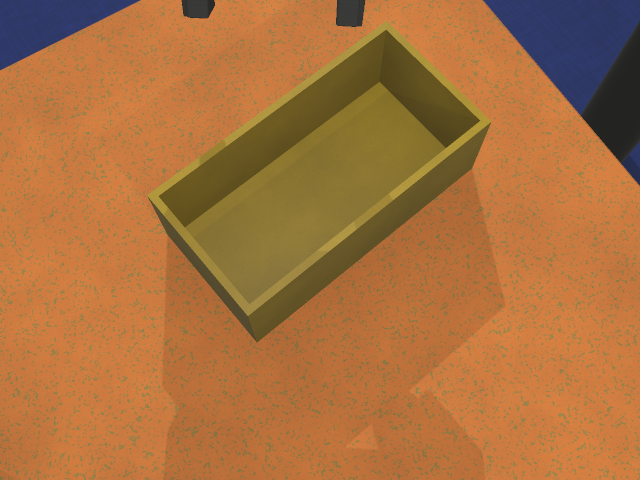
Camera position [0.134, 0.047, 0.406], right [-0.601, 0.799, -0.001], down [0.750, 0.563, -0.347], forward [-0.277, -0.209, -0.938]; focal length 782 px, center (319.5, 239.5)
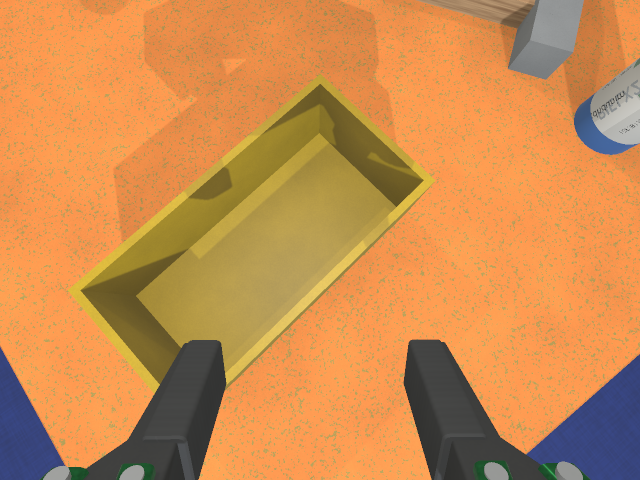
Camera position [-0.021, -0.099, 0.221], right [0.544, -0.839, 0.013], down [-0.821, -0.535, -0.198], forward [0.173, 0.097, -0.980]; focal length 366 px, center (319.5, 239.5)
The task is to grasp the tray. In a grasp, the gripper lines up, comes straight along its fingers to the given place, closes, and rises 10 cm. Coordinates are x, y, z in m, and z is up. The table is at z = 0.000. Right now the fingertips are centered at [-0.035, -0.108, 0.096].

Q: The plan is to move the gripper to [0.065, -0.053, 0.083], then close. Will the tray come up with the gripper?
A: No.

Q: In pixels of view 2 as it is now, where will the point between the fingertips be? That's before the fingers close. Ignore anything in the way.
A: [336, 77]
